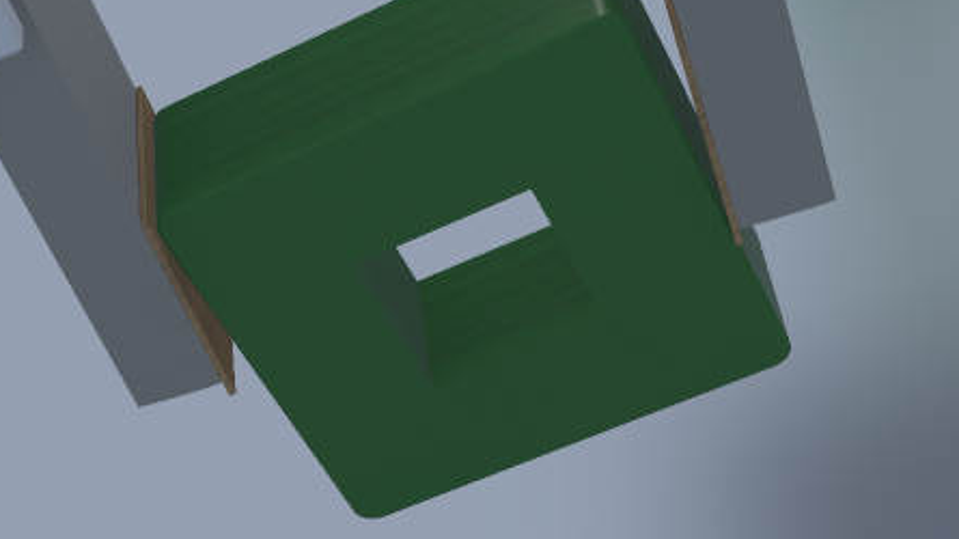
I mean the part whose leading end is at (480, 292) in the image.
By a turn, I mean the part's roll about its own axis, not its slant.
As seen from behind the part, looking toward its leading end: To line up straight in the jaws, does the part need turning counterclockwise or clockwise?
Counterclockwise
